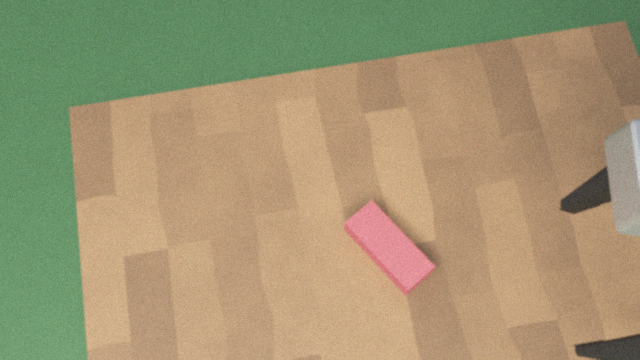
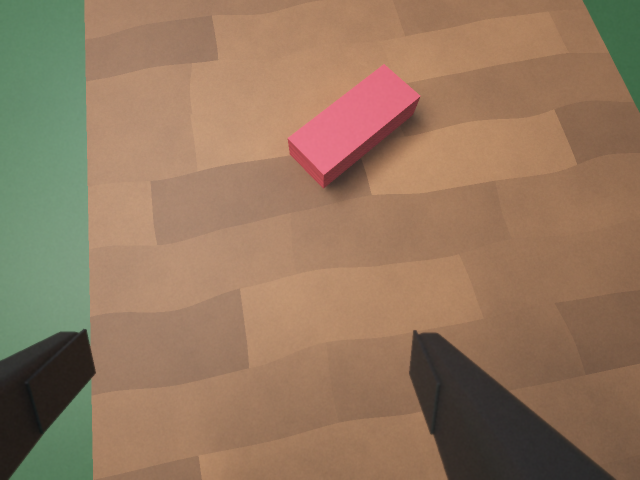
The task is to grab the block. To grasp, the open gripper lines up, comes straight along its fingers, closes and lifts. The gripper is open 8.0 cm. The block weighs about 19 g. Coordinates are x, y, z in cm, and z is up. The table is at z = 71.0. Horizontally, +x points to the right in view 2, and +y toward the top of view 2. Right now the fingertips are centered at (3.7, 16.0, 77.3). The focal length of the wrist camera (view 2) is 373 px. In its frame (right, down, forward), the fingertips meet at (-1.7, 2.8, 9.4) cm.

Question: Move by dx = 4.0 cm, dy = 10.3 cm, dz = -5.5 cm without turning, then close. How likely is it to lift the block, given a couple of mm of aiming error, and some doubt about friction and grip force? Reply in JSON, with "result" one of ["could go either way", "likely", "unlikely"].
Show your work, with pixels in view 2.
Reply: Open fingertips: (283, 122) and (452, 123)
Their height above the table: 0.7 cm
Way in: clear.
The fingers overlap it by 1.3 cm from their tips.
Width at the pads: 4.1 cm
Once gripped, the pads press on it head-on.
Weight: about 19 g
Center of mass: (353, 125)
The pads can hold that.
Answer: {"result": "likely"}
